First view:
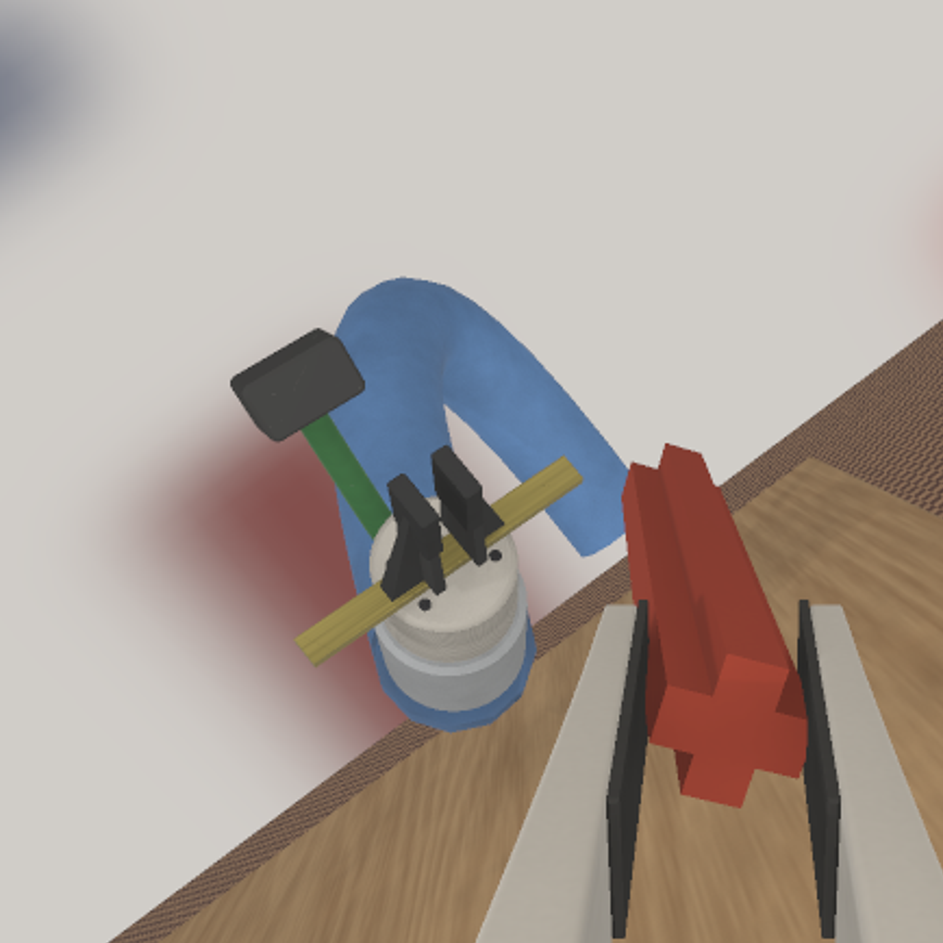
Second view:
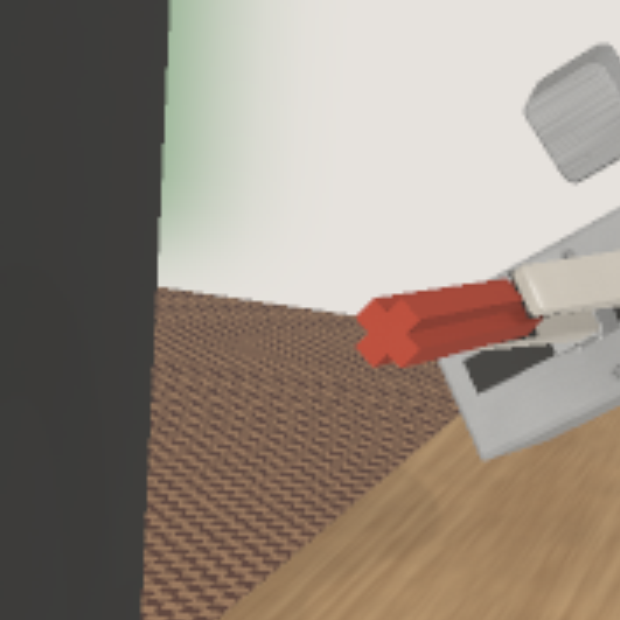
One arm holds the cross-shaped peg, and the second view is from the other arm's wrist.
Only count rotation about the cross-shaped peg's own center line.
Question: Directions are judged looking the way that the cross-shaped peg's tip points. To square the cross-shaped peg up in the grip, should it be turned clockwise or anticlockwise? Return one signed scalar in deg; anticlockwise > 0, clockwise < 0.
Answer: +17

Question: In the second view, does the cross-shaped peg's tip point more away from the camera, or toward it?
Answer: Toward
